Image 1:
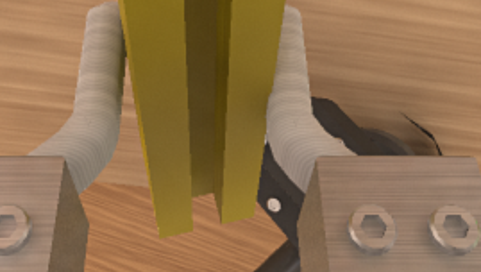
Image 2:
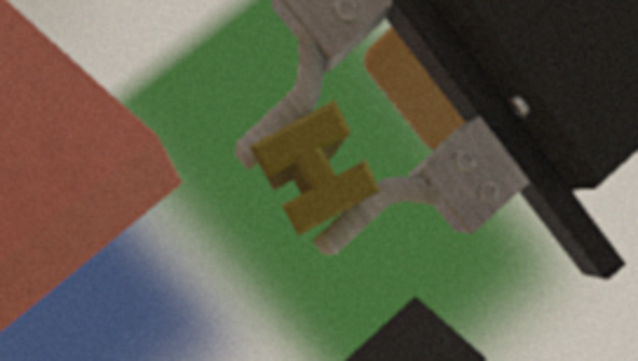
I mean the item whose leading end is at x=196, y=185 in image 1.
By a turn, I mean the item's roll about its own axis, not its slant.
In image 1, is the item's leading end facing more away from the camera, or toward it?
away
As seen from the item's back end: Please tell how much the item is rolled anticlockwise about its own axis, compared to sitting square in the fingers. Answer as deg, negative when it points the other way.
14
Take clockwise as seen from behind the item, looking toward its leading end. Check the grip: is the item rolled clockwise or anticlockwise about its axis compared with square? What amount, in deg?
anticlockwise, 14°
